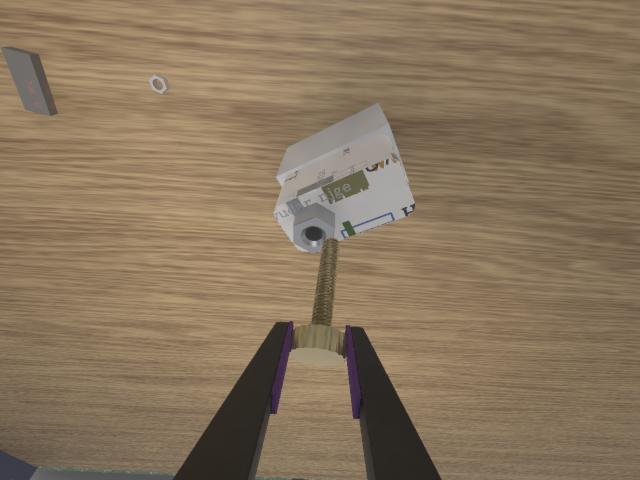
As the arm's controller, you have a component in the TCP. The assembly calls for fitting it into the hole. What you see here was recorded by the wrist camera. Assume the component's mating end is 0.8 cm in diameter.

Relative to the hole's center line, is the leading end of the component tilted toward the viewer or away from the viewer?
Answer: Toward
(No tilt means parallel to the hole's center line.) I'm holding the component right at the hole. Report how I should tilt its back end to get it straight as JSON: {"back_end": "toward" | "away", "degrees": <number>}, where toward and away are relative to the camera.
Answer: {"back_end": "toward", "degrees": 12}
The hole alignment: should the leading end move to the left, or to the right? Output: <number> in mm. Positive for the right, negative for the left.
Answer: -8.6
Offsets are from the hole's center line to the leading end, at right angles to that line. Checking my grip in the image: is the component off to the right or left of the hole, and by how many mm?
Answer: Right, 8.6 mm
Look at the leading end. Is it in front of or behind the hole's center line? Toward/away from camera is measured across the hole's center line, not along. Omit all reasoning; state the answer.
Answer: In front
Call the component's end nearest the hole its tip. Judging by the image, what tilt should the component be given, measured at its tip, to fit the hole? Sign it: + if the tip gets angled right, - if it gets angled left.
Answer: -4°
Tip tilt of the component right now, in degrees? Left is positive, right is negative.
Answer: -4°
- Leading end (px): (331, 242)
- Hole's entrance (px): (313, 236)
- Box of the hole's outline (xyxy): [304, 229, 322, 243]
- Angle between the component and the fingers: 38°
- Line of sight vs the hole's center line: 38°
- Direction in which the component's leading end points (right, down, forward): [0.10, -0.76, 0.64]
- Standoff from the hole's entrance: 9.8 mm
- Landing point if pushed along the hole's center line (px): (331, 229)
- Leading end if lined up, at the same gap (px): (312, 249)
